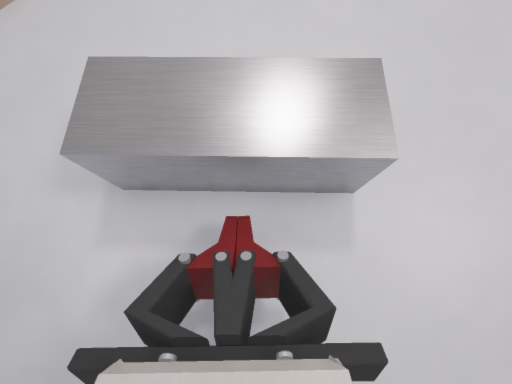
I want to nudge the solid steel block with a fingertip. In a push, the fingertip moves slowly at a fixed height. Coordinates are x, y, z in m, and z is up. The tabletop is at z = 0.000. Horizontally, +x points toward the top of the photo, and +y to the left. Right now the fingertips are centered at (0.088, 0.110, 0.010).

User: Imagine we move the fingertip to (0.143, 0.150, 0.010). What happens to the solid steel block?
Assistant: It slides, and turns clockwise by about 25° (seen from above).
